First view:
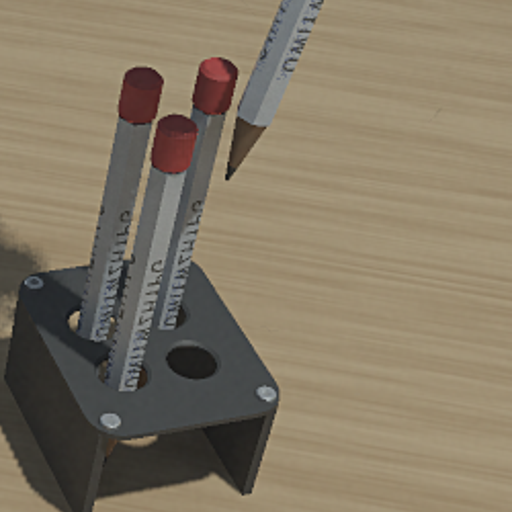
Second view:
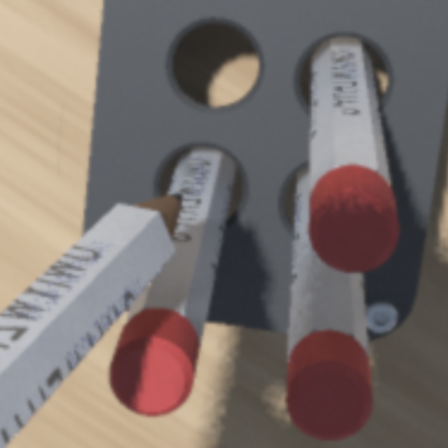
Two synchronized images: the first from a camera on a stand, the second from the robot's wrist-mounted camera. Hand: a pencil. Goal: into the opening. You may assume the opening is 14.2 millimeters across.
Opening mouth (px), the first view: (192, 359)
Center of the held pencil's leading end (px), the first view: (226, 180)
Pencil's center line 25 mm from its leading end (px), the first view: (261, 98)
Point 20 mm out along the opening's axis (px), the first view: (205, 306)
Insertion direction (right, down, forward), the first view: [-0.07, 0.73, 0.68]
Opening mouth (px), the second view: (214, 66)
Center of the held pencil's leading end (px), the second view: (179, 196)
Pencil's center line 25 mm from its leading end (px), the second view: (121, 256)
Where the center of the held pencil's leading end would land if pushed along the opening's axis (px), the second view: (209, 98)
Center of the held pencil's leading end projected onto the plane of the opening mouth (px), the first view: (184, 346)
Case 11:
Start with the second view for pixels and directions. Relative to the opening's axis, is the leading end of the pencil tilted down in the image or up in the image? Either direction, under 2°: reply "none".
none
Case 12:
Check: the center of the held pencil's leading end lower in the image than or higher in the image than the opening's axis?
Lower
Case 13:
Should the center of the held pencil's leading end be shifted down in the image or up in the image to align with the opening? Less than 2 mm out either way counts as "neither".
Up
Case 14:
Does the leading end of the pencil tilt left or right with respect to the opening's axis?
Right
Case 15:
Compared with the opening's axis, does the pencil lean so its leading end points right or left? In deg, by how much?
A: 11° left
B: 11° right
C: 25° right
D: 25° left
B
